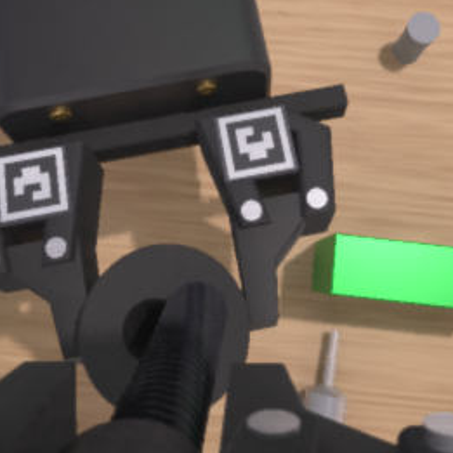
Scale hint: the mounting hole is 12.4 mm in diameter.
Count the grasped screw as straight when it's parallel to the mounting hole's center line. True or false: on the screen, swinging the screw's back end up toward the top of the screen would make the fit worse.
False
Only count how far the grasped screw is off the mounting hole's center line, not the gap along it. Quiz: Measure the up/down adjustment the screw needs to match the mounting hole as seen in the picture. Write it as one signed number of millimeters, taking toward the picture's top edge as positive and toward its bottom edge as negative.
-3.4 mm
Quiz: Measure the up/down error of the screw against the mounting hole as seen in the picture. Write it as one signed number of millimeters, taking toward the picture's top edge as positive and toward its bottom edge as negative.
+3.4 mm
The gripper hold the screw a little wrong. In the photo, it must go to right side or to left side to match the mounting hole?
Left side
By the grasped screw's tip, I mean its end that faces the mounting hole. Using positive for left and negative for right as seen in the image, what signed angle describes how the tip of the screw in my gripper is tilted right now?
-2°
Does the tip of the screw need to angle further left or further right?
Further left
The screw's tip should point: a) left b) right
a
